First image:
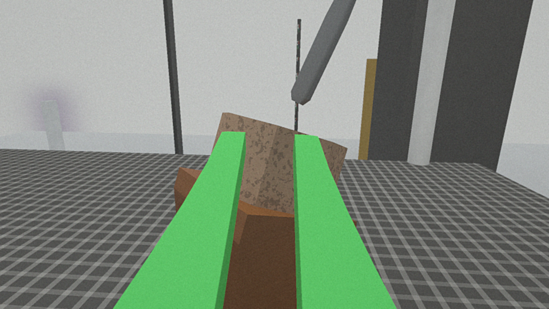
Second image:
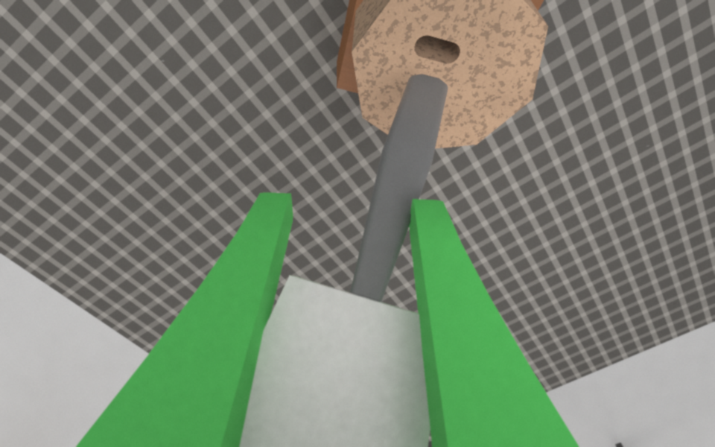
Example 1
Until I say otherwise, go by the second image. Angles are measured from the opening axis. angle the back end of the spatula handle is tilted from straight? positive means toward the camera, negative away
+6°

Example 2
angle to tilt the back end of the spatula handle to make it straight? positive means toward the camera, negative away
-6°

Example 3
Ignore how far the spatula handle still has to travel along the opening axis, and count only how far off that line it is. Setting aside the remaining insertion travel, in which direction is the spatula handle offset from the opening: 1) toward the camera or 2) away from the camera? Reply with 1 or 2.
2

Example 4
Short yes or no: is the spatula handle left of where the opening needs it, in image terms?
Yes

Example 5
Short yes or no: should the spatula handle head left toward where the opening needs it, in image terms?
No

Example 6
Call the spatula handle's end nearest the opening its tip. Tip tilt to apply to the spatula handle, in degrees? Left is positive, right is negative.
+11°

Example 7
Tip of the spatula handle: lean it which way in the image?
Left

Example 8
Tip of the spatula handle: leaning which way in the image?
Right

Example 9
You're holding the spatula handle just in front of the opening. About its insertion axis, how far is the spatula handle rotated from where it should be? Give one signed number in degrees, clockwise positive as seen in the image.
-7°

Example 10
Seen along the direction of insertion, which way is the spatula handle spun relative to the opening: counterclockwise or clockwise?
It's spun counterclockwise.

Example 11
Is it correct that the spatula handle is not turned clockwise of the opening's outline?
Yes

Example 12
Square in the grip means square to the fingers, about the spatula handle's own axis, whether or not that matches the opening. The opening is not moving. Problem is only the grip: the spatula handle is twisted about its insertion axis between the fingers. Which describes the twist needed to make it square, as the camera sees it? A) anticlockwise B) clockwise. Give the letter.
A

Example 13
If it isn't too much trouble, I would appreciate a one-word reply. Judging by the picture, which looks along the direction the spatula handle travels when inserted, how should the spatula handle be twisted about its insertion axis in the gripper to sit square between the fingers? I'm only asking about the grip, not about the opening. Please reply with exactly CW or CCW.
CCW
